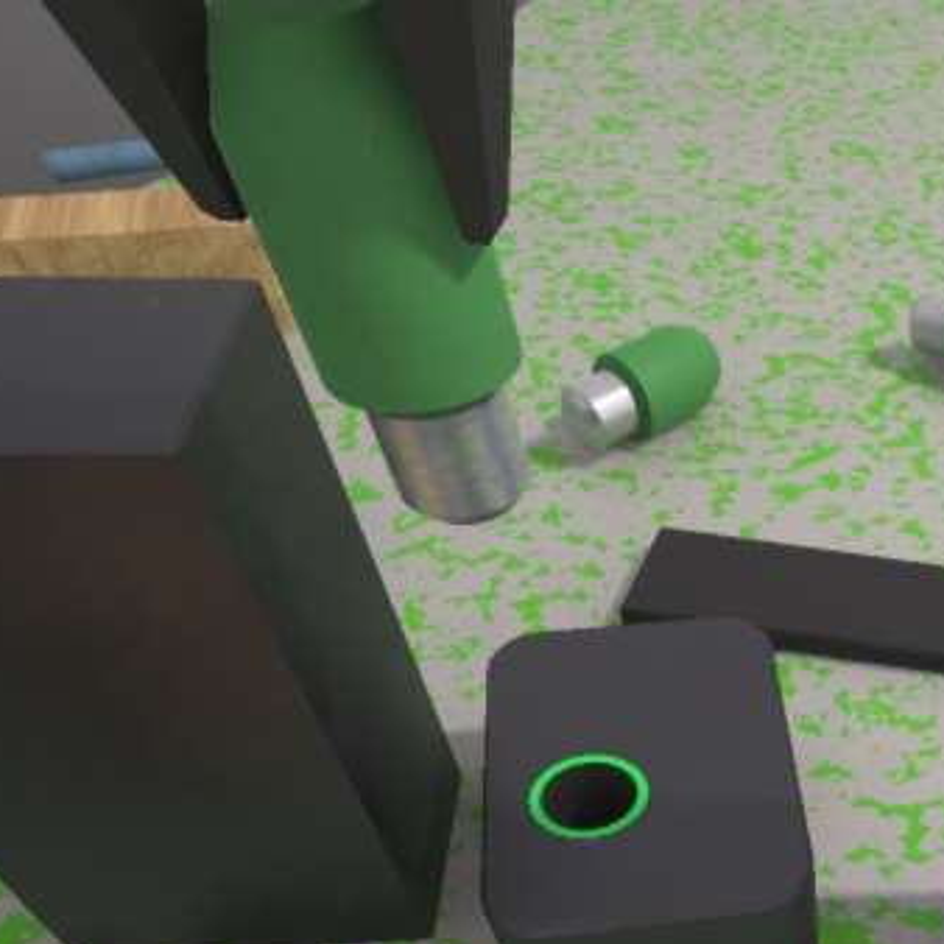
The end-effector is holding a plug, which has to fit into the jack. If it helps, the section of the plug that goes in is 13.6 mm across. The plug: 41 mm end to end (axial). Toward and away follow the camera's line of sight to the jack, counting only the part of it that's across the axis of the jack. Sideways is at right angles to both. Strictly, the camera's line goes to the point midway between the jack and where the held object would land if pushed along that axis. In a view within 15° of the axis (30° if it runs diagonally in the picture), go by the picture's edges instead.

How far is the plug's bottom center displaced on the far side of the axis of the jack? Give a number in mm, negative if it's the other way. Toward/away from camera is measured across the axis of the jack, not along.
-6

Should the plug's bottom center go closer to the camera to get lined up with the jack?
no

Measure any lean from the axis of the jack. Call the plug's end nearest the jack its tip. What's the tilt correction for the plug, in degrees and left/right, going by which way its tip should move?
2.5° left

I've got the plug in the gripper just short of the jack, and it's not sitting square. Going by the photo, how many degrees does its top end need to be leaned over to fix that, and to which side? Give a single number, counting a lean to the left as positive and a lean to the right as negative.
-2.5°

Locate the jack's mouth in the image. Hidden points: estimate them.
(589, 795)

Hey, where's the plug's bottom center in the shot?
(472, 499)

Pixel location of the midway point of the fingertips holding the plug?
(361, 224)

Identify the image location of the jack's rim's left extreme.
(540, 806)

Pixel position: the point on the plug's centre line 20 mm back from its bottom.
(399, 294)

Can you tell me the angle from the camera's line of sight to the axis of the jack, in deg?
46.5

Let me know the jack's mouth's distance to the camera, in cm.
17.4 cm

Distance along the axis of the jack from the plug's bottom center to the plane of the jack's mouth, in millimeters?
51 mm

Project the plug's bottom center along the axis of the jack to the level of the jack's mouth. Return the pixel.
(575, 828)

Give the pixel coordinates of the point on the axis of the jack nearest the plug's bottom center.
(495, 465)

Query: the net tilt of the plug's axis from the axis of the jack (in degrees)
2.7
